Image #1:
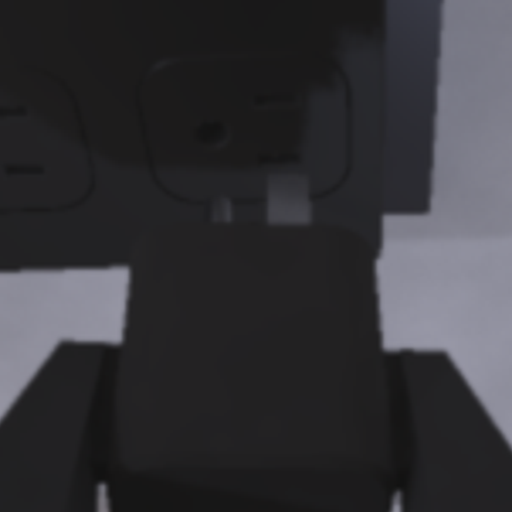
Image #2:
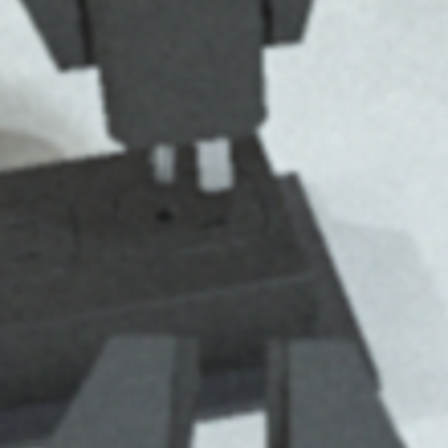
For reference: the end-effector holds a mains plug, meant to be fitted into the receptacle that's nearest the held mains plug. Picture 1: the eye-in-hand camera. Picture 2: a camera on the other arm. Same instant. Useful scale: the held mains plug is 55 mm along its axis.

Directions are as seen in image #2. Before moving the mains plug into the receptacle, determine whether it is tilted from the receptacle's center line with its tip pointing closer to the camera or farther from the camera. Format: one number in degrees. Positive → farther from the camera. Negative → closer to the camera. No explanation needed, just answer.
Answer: 0
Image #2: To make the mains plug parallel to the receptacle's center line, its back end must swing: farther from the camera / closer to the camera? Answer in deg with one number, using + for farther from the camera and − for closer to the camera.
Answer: 0
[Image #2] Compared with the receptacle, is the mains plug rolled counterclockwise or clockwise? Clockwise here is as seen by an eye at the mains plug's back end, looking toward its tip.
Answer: Clockwise
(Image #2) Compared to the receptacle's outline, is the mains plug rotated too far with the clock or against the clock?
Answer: with
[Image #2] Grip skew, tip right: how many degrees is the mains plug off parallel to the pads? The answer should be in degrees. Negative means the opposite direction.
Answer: -1
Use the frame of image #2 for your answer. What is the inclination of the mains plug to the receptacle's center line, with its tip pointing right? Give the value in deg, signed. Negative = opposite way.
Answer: 0
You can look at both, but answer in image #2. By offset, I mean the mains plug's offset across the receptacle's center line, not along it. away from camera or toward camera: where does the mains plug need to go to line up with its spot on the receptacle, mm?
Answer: away from camera, 4.2 mm
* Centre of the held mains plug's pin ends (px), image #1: (254, 205)
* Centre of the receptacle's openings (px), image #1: (247, 132)
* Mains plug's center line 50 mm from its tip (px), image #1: (250, 483)
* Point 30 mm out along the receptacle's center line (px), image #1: (242, 269)
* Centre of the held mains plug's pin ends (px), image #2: (192, 175)
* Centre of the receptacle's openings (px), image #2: (190, 210)
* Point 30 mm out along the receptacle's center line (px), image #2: (176, 99)
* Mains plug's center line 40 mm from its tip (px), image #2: (175, 17)
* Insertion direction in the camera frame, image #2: [0.08, 0.82, 0.56]
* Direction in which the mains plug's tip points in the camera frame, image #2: [0.07, 0.82, 0.57]
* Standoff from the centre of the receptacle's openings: 12.5 mm
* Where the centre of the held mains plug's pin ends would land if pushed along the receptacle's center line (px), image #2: (197, 220)
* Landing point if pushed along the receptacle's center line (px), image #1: (255, 152)
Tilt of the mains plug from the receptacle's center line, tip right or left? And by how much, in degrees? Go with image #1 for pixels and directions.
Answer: 0°
